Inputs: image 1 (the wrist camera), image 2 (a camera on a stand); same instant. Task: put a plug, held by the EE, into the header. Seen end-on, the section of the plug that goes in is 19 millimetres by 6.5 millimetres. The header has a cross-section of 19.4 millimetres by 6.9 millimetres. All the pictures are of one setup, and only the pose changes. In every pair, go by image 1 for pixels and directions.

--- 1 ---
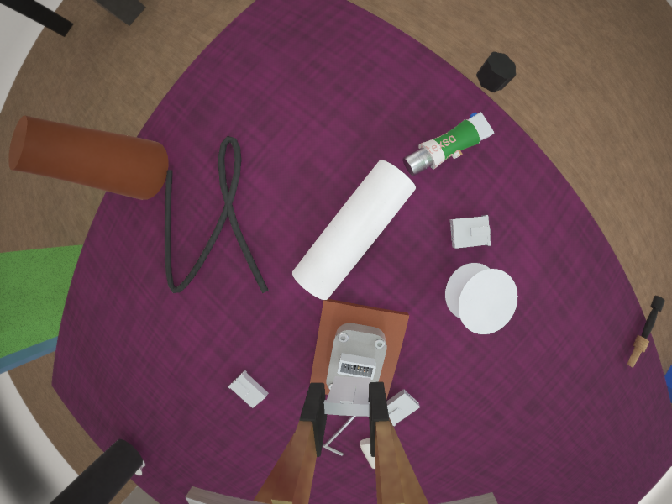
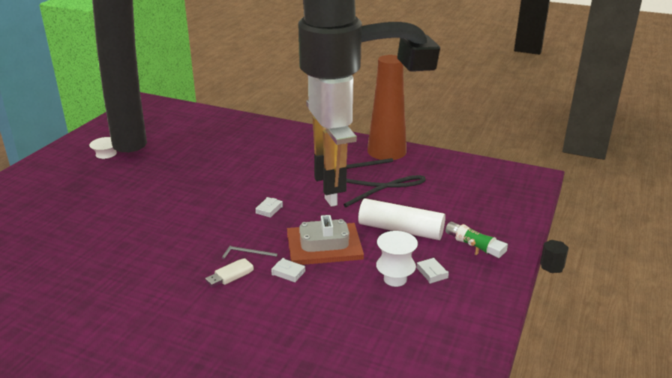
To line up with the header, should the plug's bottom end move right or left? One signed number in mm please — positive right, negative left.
1
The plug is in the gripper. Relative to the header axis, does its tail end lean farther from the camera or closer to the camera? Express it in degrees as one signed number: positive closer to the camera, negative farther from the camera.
0.6
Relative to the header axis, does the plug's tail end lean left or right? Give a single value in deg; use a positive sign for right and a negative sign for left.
-4.1

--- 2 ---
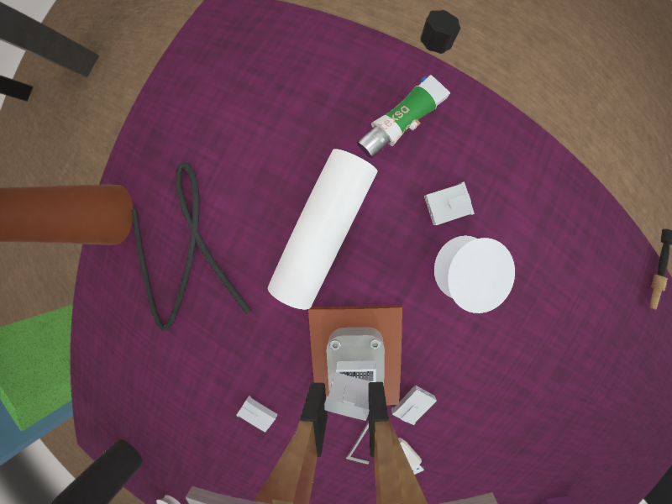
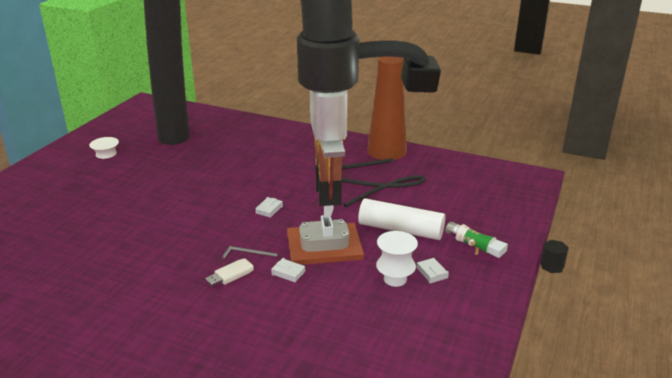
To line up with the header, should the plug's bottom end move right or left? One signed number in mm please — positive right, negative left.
3
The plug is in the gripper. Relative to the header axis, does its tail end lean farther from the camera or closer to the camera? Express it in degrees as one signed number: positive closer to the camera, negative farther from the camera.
0.0
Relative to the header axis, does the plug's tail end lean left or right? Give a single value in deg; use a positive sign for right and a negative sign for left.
-2.1

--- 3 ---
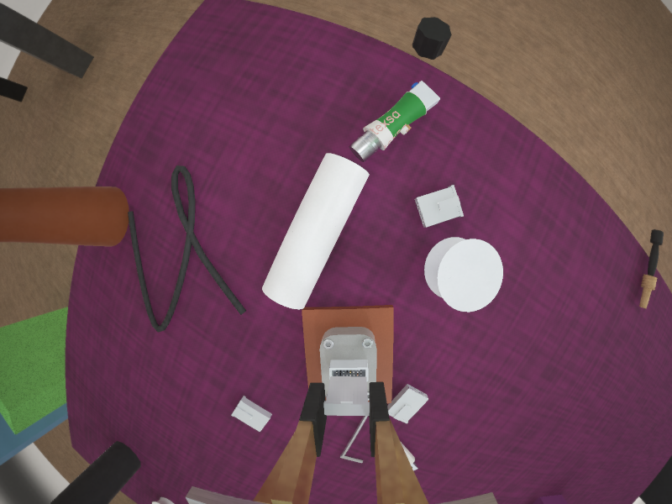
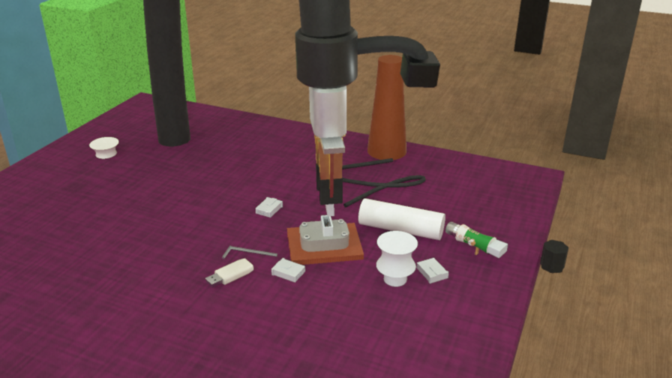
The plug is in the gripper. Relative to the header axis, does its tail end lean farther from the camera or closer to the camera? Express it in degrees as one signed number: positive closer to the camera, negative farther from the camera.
-0.6
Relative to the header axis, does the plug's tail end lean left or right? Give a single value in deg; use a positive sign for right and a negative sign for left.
-0.4
